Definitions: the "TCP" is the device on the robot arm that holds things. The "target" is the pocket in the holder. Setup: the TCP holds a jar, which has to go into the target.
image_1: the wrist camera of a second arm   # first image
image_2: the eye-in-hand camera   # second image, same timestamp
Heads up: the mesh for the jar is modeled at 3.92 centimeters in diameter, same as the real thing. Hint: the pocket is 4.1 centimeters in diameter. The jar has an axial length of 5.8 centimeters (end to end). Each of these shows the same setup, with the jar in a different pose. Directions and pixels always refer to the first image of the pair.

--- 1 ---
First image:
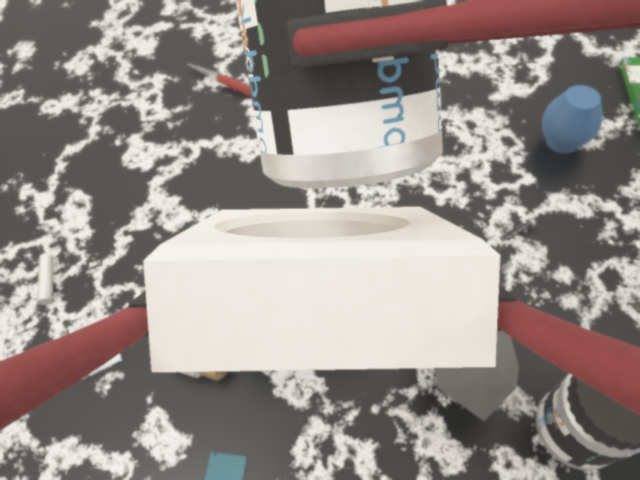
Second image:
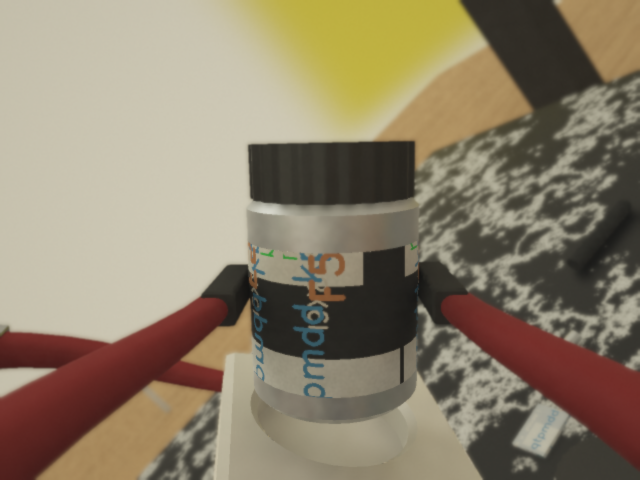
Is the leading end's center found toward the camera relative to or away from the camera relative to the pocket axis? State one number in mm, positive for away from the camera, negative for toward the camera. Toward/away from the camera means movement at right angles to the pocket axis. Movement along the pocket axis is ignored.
-3.2
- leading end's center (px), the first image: (352, 168)
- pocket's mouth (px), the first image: (312, 222)

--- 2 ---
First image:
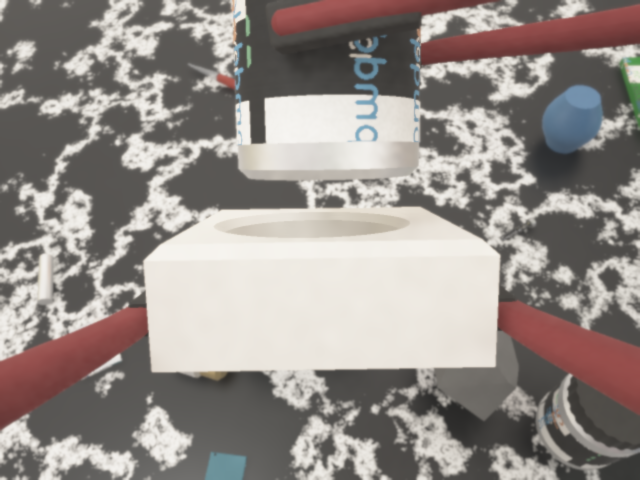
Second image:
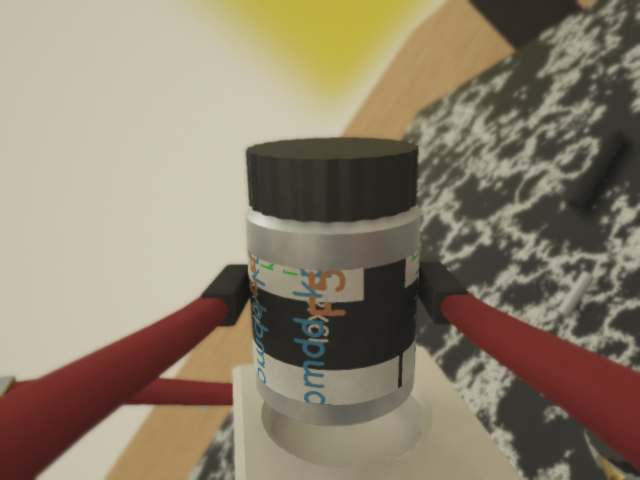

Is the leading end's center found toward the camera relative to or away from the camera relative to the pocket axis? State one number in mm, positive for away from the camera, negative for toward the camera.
-3.8
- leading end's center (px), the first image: (328, 176)
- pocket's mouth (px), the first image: (312, 222)

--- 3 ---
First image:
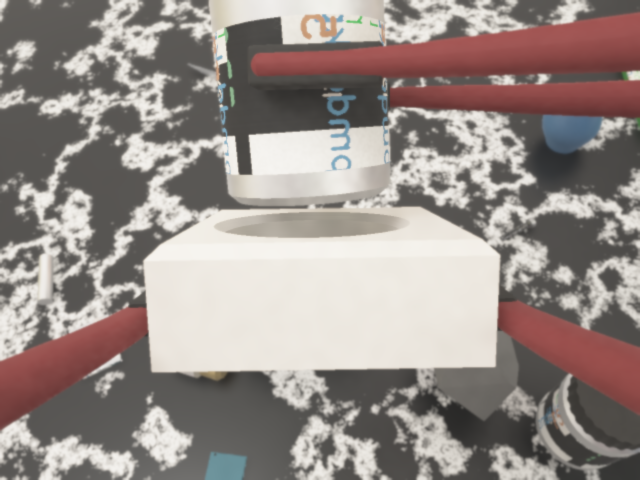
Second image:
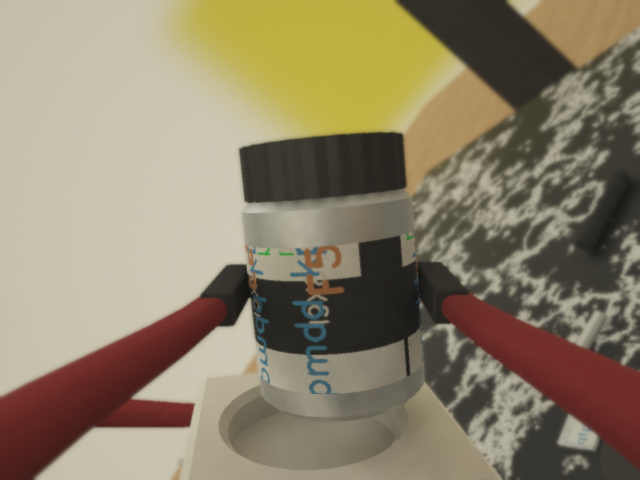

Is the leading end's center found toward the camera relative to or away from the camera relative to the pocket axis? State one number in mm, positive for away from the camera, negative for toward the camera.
7.5
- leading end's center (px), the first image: (310, 194)
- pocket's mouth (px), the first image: (312, 222)

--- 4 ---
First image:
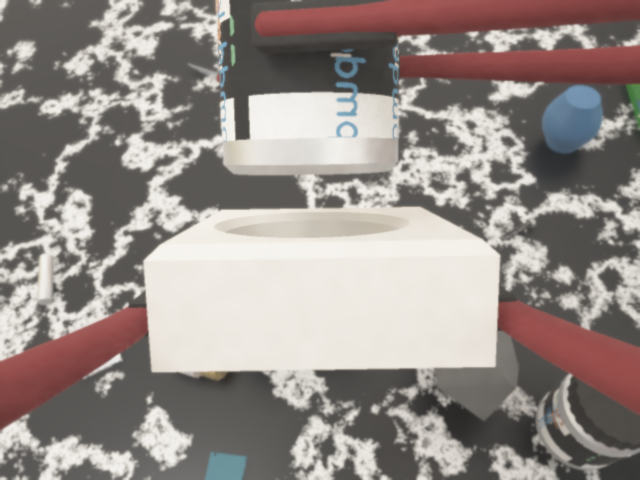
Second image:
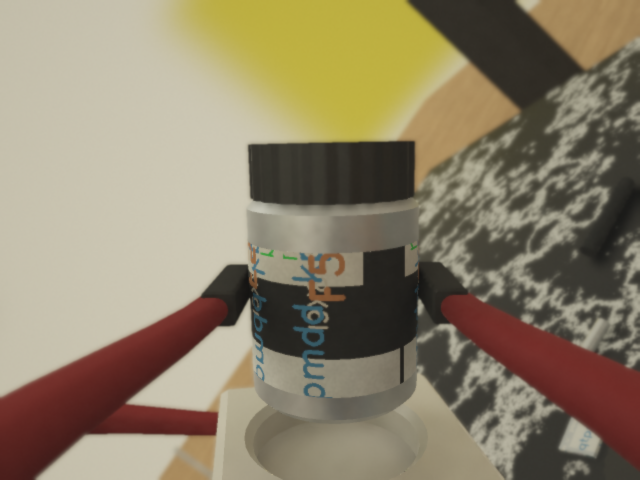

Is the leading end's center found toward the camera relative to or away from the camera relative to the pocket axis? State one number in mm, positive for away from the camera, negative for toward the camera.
0.0
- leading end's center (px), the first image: (311, 171)
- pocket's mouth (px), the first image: (312, 222)

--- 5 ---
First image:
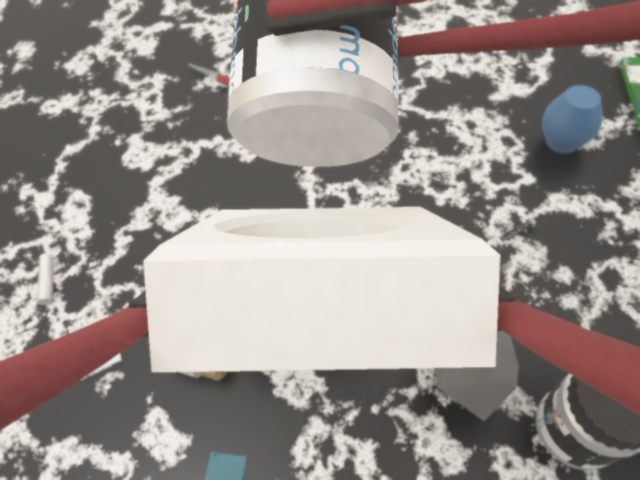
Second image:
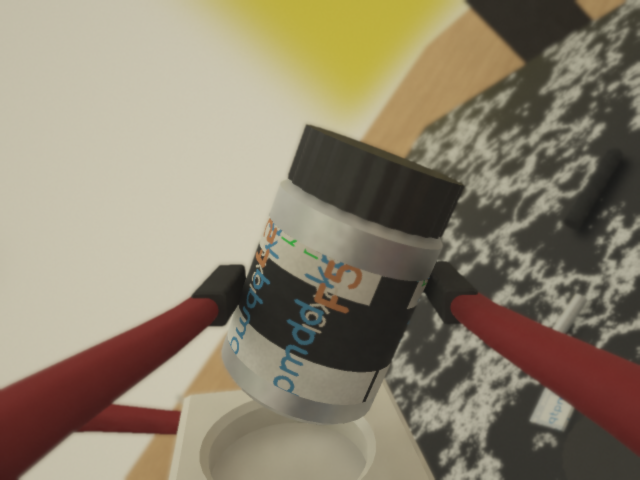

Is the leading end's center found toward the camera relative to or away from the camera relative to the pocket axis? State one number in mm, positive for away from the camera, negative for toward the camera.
2.4
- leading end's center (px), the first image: (312, 140)
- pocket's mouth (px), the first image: (312, 222)
